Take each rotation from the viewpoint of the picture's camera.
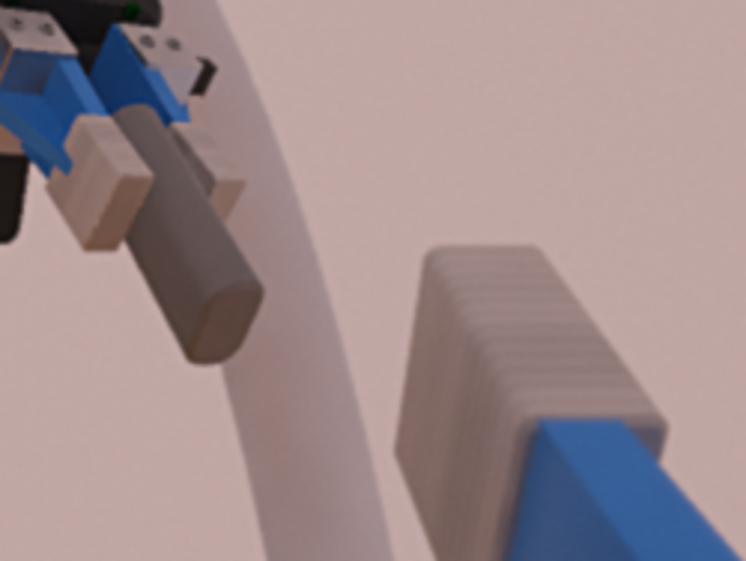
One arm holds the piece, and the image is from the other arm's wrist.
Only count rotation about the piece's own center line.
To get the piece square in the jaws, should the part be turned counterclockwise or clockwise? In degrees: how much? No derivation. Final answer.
Clockwise, 11°

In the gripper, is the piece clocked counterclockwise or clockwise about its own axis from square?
Counterclockwise
